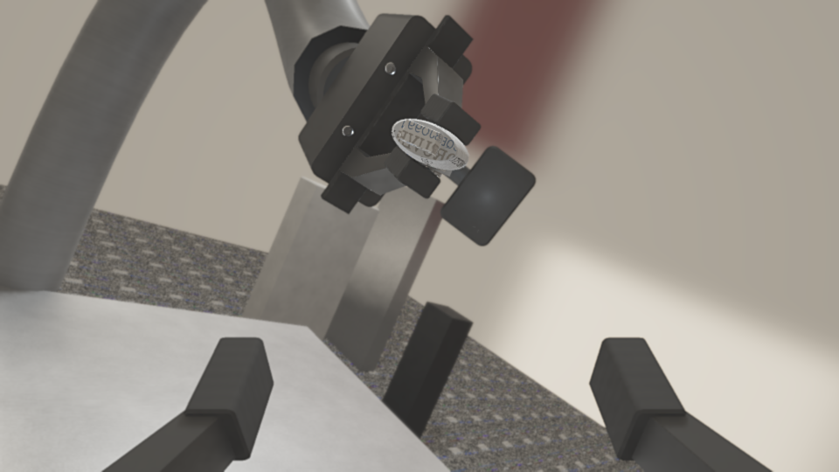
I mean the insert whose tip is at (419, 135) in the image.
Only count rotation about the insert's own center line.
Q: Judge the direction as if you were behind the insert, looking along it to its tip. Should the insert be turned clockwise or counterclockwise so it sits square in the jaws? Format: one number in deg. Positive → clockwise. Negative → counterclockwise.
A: -13

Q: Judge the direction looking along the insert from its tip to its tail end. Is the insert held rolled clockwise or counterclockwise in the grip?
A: Counterclockwise

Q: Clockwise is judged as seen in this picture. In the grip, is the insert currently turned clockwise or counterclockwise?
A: Counterclockwise
